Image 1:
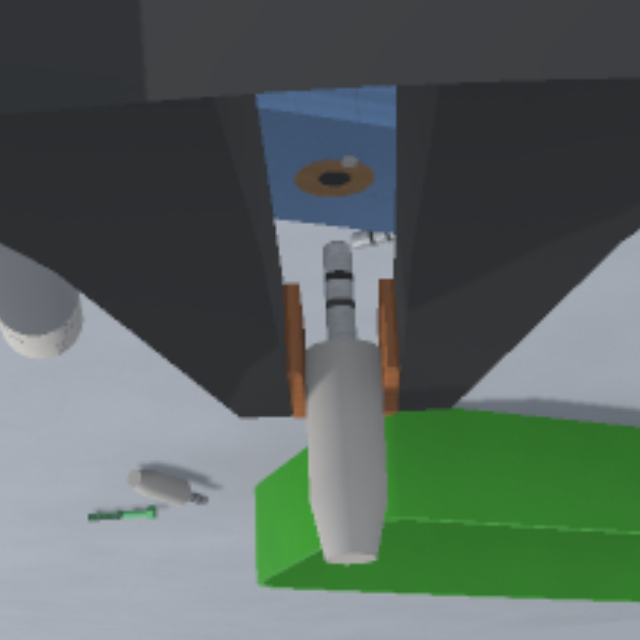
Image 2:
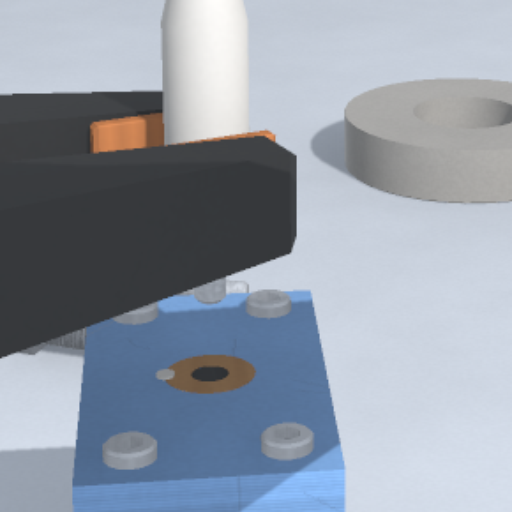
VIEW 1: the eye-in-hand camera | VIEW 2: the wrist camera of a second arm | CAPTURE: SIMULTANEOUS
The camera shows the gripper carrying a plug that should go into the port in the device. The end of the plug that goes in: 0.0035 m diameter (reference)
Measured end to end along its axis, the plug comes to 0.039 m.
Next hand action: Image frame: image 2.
It's lined up and straight, so guide it straight in.
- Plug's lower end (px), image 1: (336, 244)
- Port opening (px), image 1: (334, 178)
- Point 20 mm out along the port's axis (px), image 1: (343, 327)
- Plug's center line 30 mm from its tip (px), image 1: (348, 483)
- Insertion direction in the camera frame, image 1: [0.00, -0.96, 0.27]
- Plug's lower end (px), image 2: (210, 299)
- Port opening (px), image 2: (210, 373)
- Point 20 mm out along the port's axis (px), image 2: (206, 206)
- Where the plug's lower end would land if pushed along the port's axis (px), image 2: (211, 374)
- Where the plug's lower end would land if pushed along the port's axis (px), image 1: (332, 179)
